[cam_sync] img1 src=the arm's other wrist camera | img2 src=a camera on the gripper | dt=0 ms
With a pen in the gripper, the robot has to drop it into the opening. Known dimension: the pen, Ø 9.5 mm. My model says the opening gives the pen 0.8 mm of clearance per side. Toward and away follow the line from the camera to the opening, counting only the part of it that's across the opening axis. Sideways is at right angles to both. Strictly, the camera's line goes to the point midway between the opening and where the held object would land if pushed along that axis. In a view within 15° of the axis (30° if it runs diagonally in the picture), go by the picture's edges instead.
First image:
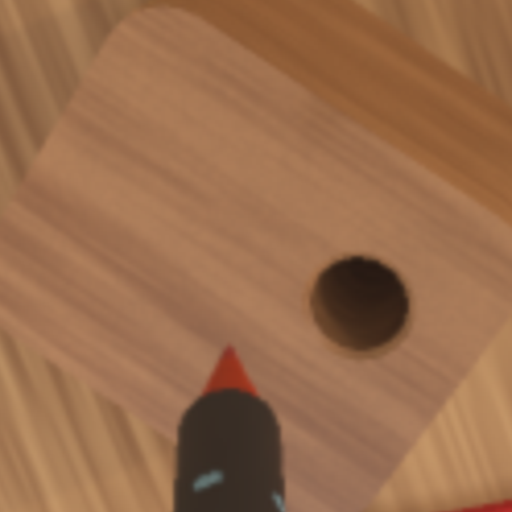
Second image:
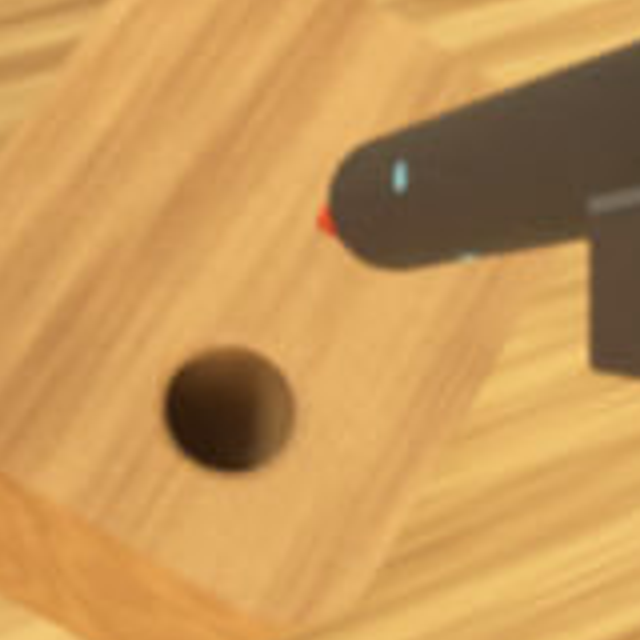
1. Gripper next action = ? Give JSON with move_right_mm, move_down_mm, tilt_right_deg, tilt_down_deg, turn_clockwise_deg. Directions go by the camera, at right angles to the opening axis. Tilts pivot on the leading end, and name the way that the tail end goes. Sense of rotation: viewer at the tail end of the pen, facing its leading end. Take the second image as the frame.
{"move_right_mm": -1.0, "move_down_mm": 10.6, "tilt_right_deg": 1, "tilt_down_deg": -11, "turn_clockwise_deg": 0}
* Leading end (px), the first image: (229,349)
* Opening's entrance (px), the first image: (358,306)
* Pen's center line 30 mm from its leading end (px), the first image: (229,480)
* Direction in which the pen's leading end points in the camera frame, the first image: [-0.01, -0.38, 0.92]
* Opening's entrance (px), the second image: (233,407)
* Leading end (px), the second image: (321,223)
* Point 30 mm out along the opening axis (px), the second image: (331,331)
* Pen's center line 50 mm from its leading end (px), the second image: (532,167)
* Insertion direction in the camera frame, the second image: [-0.49, 0.20, 0.85]
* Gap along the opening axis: 21 mm
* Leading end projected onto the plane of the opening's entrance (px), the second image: (253,287)
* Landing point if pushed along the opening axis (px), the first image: (265,284)

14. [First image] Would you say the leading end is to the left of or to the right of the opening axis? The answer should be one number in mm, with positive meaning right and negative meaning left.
-10

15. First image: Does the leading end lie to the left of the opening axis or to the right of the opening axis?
Left
